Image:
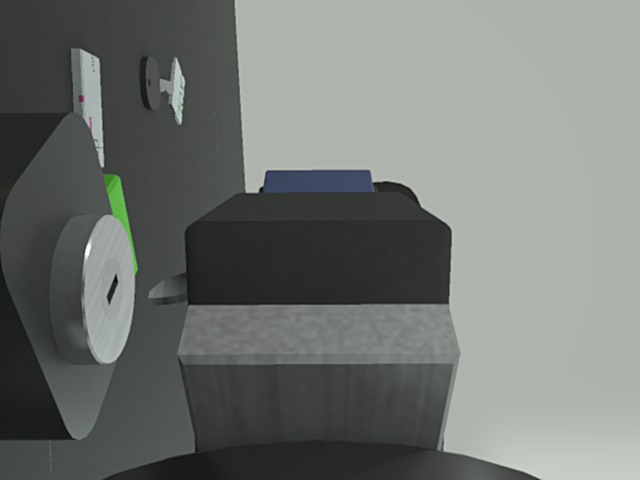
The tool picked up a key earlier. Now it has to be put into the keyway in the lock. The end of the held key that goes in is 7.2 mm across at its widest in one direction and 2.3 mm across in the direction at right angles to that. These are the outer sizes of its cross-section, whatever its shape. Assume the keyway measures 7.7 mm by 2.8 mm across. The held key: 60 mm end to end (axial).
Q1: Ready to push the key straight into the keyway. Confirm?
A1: No. Swing the key's tail end 17° toward the bottom of the picture and 9° to the far side, pivoting on its tip. Move the key 2.1 mm toward the top of the picture and 1.8 mm to the near side. Then guide it straight in.

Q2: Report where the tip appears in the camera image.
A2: (151, 298)

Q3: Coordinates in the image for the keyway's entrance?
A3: (112, 289)

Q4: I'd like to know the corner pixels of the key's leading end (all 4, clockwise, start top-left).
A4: (149, 291), (154, 298), (153, 305), (148, 298)

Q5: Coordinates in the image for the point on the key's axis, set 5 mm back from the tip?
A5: (172, 291)

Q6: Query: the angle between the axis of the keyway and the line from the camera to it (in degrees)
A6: 71°

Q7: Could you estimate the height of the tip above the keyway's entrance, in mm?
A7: 7.8 mm

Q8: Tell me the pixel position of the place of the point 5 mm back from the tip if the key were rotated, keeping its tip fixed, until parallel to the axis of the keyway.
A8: (174, 298)

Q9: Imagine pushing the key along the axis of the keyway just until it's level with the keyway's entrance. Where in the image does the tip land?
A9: (115, 298)
